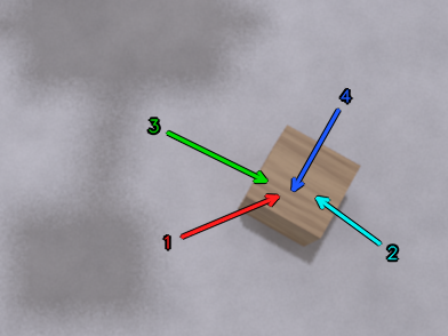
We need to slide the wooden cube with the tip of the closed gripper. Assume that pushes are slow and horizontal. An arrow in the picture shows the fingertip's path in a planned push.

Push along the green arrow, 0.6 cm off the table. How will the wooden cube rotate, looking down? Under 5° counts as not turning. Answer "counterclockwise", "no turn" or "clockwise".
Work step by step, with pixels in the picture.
The push goes from (168, 133) to (265, 180).
In the picture, it goes mostly right.
The center of mass is at (295, 188). Projected to the push's height, it's at (291, 193).
The push's line passes through the center of mass.
Pushing right, through the center of mass, slides it with almost no turn.
Answer: no turn
